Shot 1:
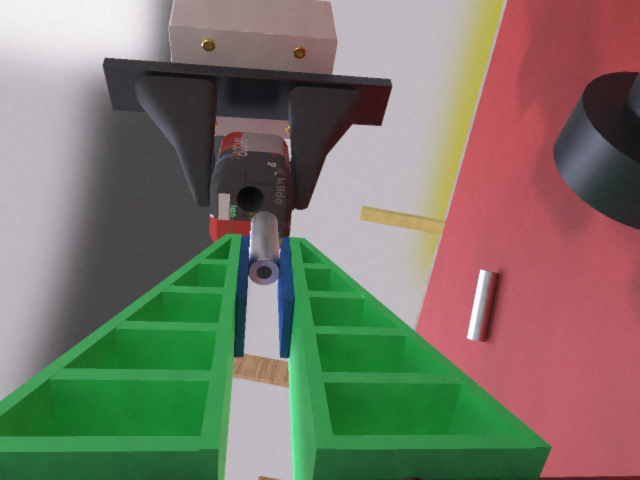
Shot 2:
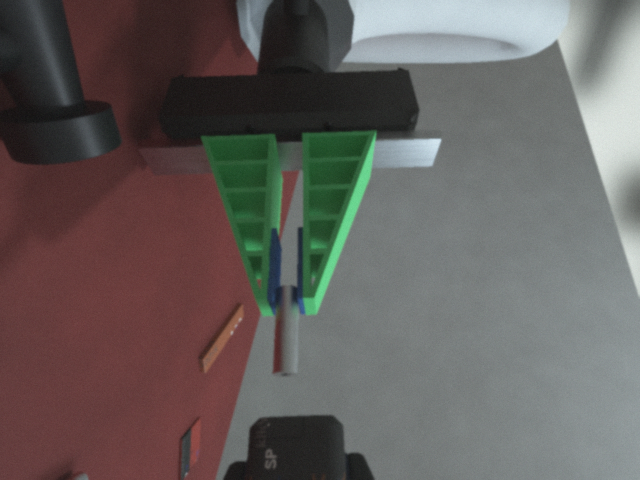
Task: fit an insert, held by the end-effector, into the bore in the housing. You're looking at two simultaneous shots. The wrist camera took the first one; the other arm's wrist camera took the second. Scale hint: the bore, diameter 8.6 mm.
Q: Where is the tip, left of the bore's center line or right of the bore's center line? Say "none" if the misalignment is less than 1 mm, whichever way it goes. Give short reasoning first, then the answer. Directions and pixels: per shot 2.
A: Tip at [285, 374], bore at [298, 418]
Gap along the axis ≈ 12.5 mm
Pushed straight in, it lands at [283, 419]
Its miss has a component of 15.0 px left
Scale that way ≈ 3.48 px/mm
Offset = 15.0 / 3.48 = 4.3 mm
Answer: Left
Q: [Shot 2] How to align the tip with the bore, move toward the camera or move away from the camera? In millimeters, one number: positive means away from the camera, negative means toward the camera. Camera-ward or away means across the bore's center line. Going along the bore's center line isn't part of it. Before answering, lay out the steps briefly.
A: Shot 2: tip at [285, 374], bore at [298, 418]
Shot 1: tip at [264, 223], bore at [250, 199]
Let g be the gap along the axis, d the offset away from shot 2's camera, and s the offset to the right in shot 2
s ≈ -4.3 mm
In shot 2 it looks 12.2 mm out along the axis: 1.0 g - 0.1 d = 12.2
In shot 1 it looks 6.7 mm out along the axis: 0.38 g + 0.92 d + 0.11 s = 6.7
Solving: g = 12.5 mm, d = 2.6 mm
Answer: -2.6
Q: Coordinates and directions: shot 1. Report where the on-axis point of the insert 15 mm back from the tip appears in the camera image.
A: [264, 246]
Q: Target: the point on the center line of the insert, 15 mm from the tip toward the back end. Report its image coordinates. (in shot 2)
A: [286, 327]
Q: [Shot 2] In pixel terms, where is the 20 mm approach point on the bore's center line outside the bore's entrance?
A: [299, 347]
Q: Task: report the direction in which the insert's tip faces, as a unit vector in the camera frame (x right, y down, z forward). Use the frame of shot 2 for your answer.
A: [0.03, 0.84, -0.54]
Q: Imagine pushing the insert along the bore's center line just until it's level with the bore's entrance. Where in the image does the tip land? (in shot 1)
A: [264, 206]
